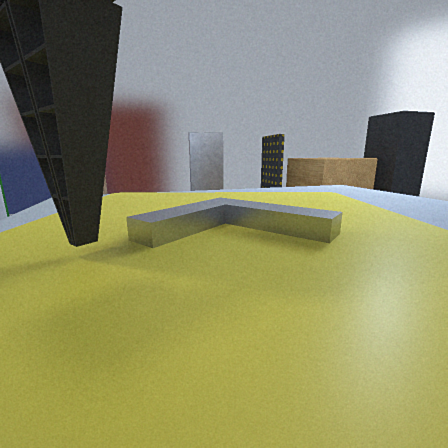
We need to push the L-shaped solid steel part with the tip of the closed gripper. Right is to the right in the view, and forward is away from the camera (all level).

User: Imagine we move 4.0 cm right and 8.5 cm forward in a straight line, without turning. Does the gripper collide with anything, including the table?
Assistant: Yes
